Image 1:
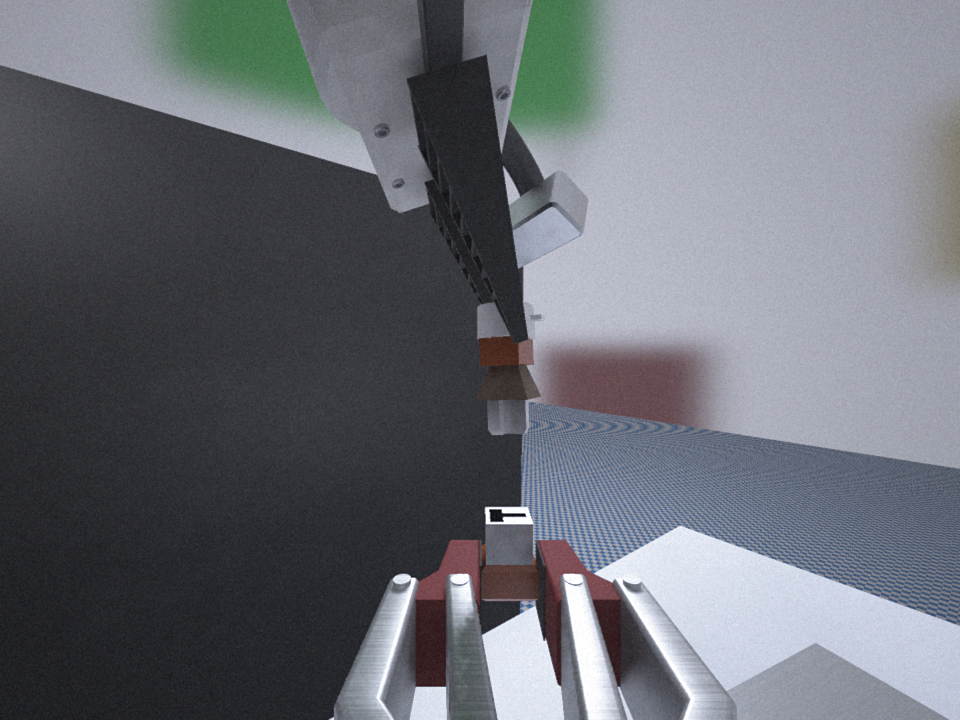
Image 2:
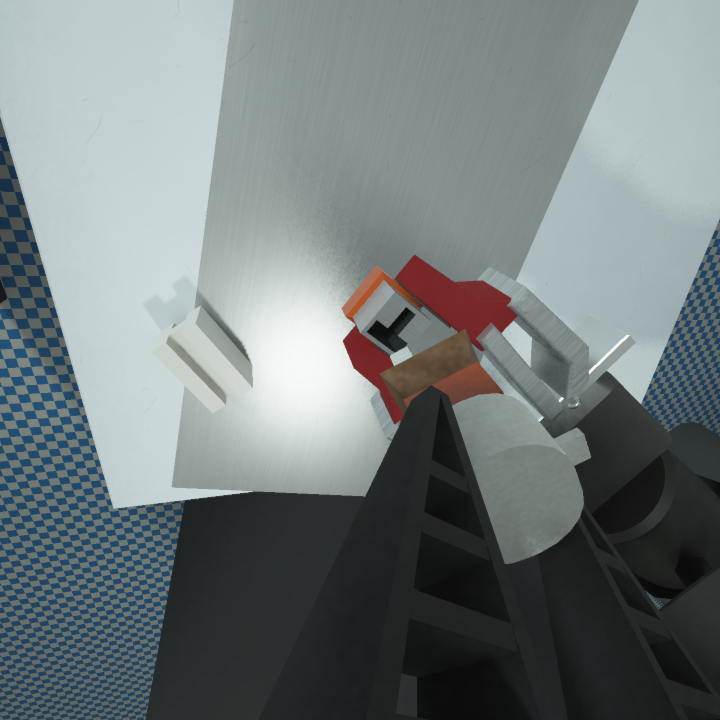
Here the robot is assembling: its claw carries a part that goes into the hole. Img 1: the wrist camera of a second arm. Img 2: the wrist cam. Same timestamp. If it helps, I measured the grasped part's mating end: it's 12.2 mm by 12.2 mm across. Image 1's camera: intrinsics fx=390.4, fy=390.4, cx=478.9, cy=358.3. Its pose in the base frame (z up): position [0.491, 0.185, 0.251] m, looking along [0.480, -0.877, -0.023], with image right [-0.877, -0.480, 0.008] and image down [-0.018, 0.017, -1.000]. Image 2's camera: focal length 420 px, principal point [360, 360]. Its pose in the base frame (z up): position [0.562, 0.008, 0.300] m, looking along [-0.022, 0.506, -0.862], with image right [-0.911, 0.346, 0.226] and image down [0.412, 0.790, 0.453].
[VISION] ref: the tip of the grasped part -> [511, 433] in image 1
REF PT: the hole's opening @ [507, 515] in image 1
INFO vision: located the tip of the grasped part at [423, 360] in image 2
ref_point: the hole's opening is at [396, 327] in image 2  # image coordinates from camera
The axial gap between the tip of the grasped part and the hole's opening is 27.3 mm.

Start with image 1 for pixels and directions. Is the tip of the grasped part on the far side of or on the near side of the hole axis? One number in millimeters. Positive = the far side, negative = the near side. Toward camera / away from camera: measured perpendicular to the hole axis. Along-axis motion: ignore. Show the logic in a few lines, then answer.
Image 1: tip at [511, 433], hole at [507, 515]
Image 2: tip at [423, 360], hole at [396, 327]
Let g be the gap along the axis, d the offset away from image 1's camera, and s the offset to the right in image 1
s ≈ 1.2 mm
In image 1 it looks 26.6 mm out along the axis: 0.94 g + 0.34 d = 26.6
In image 2 it looks 9.5 mm out along the axis: 0.45 g - 0.88 d - 0.17 s = 9.5
Solving: g = 27.2 mm, d = 2.9 mm
Final answer: 2.9
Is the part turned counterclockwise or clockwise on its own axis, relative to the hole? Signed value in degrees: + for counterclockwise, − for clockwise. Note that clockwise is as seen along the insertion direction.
-22
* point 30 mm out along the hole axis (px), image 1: [507, 426]
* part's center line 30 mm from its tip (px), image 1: [507, 347]
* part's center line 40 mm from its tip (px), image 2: [500, 487]
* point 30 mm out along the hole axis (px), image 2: [431, 376]
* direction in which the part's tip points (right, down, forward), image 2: [-0.14, -0.45, 0.88]
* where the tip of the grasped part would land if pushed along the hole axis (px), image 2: [392, 318]
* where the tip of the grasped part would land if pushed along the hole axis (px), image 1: [511, 512]
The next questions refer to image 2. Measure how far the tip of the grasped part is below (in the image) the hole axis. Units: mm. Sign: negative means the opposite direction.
-2.8
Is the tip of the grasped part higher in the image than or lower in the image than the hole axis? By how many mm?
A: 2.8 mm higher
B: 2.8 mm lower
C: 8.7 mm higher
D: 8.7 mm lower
A
